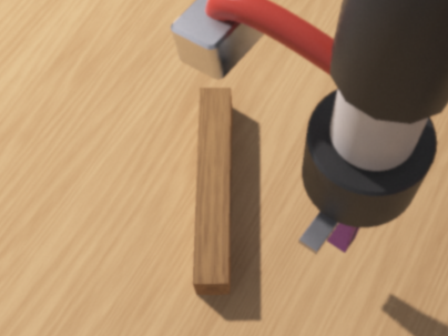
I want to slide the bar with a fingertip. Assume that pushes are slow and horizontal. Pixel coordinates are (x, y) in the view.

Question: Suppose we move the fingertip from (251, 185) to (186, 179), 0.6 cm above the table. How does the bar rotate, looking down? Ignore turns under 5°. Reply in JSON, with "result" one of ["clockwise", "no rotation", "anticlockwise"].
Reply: {"result": "anticlockwise"}
